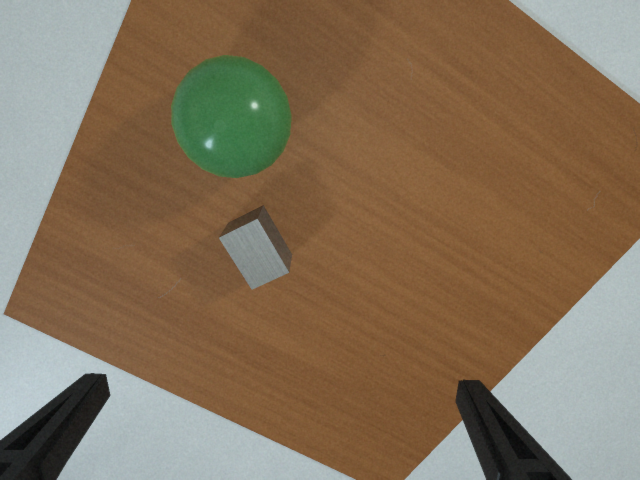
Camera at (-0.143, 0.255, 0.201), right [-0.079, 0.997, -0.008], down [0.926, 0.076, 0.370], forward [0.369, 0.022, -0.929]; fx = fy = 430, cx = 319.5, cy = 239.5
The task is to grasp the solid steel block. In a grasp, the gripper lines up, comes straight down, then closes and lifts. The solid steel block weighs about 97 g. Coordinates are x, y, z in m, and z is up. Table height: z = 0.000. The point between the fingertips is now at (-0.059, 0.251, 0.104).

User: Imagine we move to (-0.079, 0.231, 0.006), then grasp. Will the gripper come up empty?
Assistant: Yes
